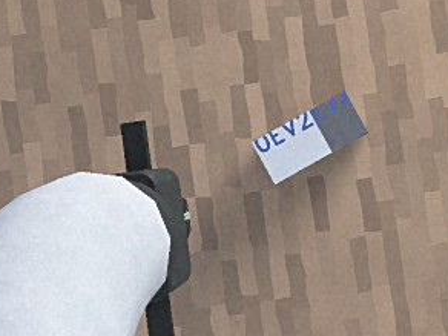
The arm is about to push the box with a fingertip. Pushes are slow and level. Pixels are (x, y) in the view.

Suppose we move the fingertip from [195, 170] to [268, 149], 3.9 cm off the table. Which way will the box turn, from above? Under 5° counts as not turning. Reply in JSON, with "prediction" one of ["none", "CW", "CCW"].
{"prediction": "none"}
